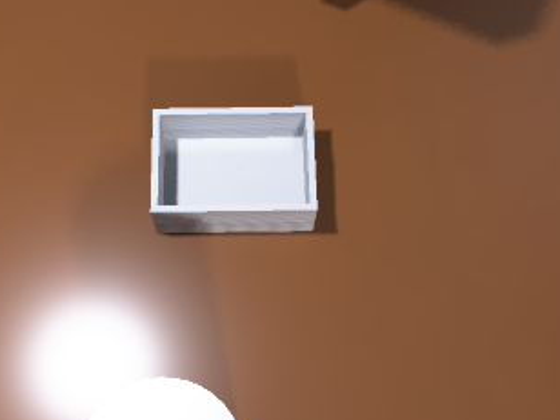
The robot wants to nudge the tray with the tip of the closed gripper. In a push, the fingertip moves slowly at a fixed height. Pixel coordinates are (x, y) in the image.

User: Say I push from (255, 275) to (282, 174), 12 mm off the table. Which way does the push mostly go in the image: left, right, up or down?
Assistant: up

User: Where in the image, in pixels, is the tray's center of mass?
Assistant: (233, 173)

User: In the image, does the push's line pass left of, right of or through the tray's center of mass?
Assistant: Right of it

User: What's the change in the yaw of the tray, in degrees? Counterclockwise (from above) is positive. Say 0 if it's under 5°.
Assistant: 48
